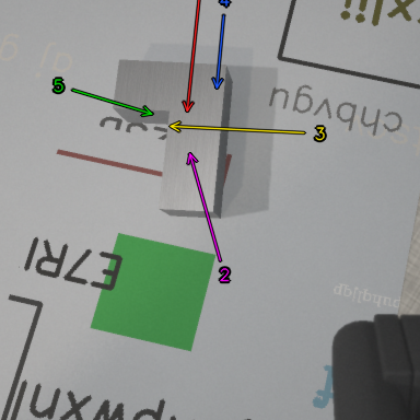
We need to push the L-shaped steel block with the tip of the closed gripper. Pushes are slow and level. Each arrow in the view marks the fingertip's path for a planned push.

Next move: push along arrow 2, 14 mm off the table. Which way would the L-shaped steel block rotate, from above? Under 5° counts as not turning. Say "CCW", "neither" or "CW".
neither
